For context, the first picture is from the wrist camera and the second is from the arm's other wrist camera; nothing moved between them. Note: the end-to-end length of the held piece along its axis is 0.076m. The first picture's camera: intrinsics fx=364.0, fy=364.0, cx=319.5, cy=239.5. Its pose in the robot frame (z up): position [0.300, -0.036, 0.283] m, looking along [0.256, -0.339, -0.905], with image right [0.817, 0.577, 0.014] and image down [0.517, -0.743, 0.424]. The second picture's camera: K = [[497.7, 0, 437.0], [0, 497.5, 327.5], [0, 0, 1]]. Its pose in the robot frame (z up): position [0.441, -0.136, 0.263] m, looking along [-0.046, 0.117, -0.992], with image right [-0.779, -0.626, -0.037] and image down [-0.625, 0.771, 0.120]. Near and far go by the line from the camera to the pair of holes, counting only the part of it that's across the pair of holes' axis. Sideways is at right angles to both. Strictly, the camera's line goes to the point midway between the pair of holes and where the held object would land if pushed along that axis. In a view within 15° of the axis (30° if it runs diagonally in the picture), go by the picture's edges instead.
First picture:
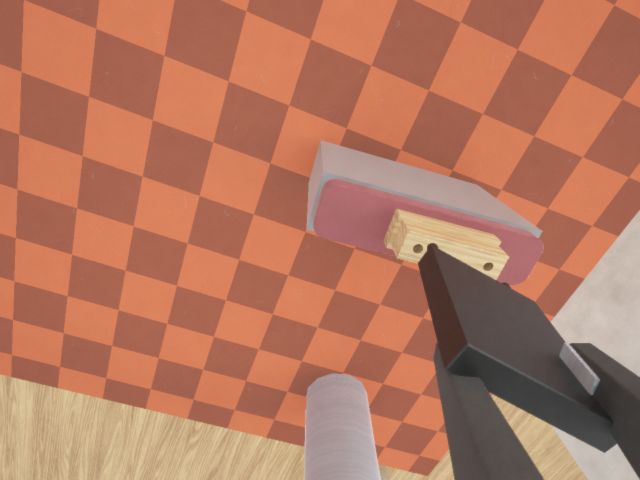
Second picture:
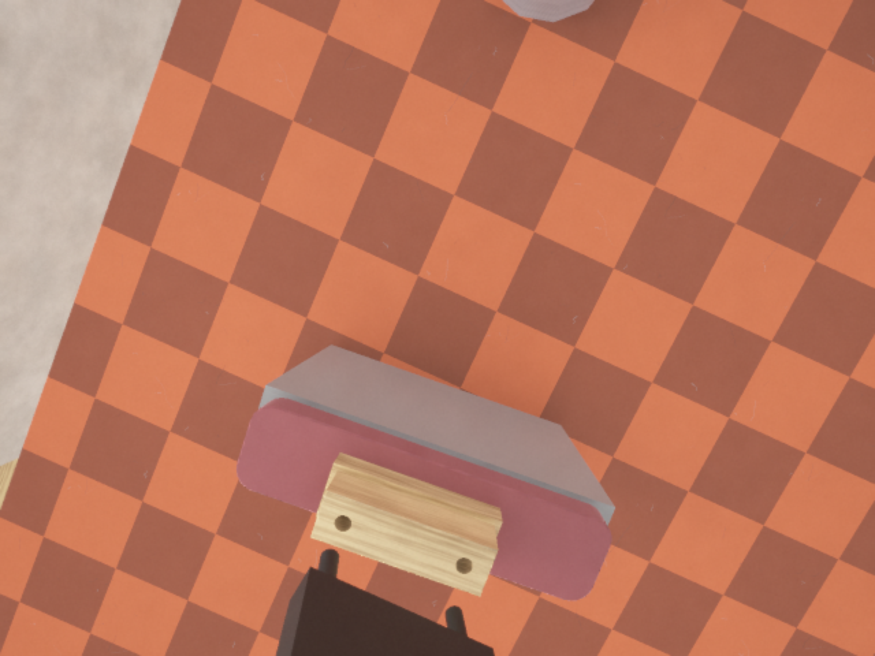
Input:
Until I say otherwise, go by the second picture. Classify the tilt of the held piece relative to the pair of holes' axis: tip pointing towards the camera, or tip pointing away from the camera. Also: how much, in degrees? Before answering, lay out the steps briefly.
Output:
If it were straight, the held piece would be seen about 35° from end-on
It's seen about 37° from end-on
Its tail end leans 37 - 35 = 2° away from the camera, so its tip points towards the camera
=> towards, 2°
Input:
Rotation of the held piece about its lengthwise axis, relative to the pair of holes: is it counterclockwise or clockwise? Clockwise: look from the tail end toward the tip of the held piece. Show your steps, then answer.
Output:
Across its tip, its midline runs from (321, 552) to (460, 615)
Matched to the pair of holes, that would run from (315, 566) to (467, 602)
So it's rolled about 12° clockwise
=> clockwise
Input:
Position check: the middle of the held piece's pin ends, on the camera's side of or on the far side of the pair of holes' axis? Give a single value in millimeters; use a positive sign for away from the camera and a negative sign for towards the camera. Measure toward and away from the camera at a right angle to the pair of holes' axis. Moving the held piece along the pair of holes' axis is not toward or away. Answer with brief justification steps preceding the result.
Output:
The second picture: tip at (393, 584), pair of holes at (403, 544)
The first picture: tip at (467, 267), pair of holes at (453, 257)
Let g be the gap along the axis, d the offset away from the second picture's camera, and s the offset to the right in the second picture
s ≈ -0.7 mm
In the second picture it looks 9.9 mm out along the axis: 0.51 g + 0.86 d = 9.9
In the first picture it looks 6.7 mm out along the axis: 0.57 g - 0.57 d - 0.6 s = 6.7
Solving: g = 14.1 mm, d = 3.1 mm
=> 3.1
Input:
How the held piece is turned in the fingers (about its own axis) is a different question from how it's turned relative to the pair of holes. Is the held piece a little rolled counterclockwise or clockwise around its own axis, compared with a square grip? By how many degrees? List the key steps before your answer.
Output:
Across its tip, its midline runs from (321, 552) to (460, 615)
Square in the fingers, that would run from (311, 586) to (471, 583)
So it's rolled about 27° clockwise
=> clockwise, 27°
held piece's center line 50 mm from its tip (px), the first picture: (504, 336)
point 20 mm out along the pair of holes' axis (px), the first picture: (469, 279)
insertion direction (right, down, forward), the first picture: [-0.01, -0.42, 0.91]
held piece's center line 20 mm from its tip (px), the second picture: (395, 645)
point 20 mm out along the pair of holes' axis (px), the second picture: (395, 588)
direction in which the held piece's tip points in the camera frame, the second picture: [-0.11, -0.17, 0.98]
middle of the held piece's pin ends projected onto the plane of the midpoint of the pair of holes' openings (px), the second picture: (399, 553)
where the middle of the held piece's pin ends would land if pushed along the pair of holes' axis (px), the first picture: (456, 252)
